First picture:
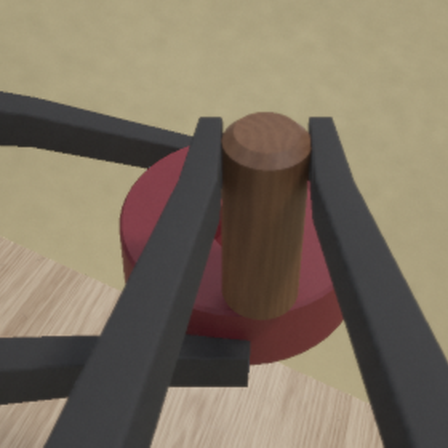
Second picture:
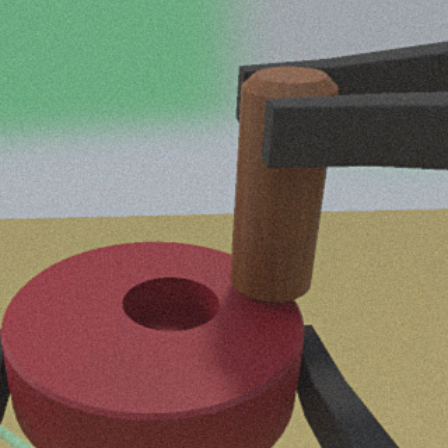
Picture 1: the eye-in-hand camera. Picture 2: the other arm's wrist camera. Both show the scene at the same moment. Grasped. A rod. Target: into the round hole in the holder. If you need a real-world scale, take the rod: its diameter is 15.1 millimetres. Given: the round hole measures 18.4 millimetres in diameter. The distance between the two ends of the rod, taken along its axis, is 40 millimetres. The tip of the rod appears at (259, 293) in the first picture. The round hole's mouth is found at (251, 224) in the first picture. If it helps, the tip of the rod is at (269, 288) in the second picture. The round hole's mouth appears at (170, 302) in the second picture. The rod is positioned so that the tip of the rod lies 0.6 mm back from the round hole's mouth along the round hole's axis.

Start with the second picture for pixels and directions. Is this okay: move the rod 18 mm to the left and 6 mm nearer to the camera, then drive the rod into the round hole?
Yes. It's already straight, so go ahead.
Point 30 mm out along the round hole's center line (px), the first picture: (255, 115)
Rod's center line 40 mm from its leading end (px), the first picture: (267, 132)
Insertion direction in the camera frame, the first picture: [-0.02, 0.85, 0.53]
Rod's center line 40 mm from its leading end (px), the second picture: (290, 76)
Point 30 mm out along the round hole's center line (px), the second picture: (170, 150)
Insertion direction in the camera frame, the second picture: [0.04, 0.86, 0.50]
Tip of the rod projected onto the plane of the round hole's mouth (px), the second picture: (268, 291)
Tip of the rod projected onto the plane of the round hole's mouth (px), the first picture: (259, 296)
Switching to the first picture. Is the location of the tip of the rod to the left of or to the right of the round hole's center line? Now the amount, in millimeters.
Right, 2 mm
